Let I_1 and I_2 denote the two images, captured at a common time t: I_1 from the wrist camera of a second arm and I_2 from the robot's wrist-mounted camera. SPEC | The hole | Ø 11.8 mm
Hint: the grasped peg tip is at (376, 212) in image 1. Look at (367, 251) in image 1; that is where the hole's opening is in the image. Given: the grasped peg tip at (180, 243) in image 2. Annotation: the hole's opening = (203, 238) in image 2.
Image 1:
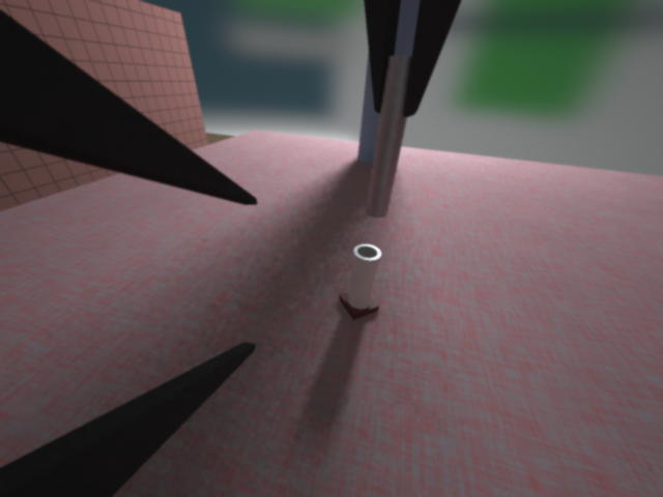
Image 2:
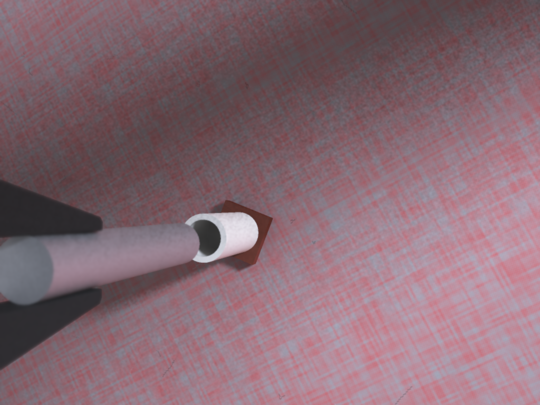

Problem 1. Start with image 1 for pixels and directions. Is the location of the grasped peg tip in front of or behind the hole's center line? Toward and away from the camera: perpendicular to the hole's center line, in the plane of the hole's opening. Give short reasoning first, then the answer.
Image 1: tip at (376, 212), hole at (367, 251)
Image 2: tip at (180, 243), hole at (203, 238)
Let g be the gap along the axis, d the offset away from image 1's camera, and s the offset to the right in image 1
s ≈ 1.2 mm
In image 1 it looks 20.8 mm out along the axis: 0.82 g + 0.57 d = 20.8
In image 2 it looks 6.3 mm out along the axis: 0.35 g - 0.88 d - 0.32 s = 6.3
Solving: g = 24.0 mm, d = 2.0 mm
Final answer: behind
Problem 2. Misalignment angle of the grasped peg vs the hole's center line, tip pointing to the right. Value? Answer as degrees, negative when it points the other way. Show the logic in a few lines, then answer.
Tip at (376, 212)
50 mm back along its center line: (396, 101)
If it were straight, that would be at (396, 101)
The difference has a component of 0.0 px to the right
At about 2.51 px/mm, that's 0.0 / 2.51 = 0.0 mm
Its back end leans asin(0.0 / 50) = 0° that way
Final answer: 0
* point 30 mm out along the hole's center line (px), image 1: (375, 203)
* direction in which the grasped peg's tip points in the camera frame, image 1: [-0.06, 0.82, 0.57]
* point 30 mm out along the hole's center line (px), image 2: (163, 244)
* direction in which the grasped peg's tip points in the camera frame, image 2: [0.23, 0.01, 0.97]
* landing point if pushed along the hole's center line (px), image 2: (209, 238)
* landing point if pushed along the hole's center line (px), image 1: (369, 250)
